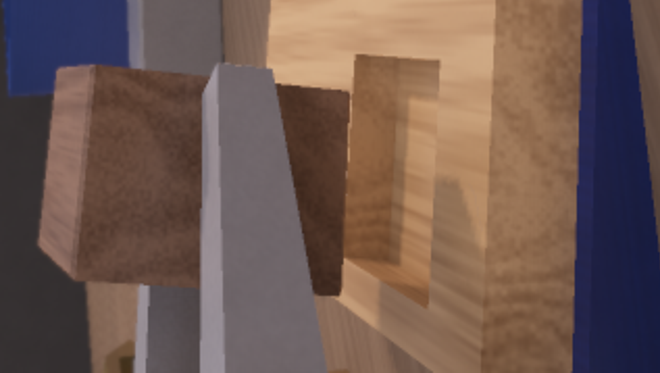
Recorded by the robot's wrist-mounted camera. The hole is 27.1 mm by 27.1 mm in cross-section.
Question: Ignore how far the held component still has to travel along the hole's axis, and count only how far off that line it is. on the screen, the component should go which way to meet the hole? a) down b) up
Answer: b
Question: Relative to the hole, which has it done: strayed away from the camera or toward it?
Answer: toward
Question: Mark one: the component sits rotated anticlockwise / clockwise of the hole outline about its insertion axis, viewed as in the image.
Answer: anticlockwise
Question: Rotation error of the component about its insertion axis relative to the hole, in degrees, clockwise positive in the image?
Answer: -4
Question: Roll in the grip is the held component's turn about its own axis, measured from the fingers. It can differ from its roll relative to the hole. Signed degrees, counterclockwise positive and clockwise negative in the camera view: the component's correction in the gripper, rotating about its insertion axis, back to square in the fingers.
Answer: 28°
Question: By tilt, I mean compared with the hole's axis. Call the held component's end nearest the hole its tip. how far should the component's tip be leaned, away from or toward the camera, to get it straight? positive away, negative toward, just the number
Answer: -5°
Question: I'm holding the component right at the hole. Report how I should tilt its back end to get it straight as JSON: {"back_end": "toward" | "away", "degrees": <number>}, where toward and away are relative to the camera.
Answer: {"back_end": "away", "degrees": 5}
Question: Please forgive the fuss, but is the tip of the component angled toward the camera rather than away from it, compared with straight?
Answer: No
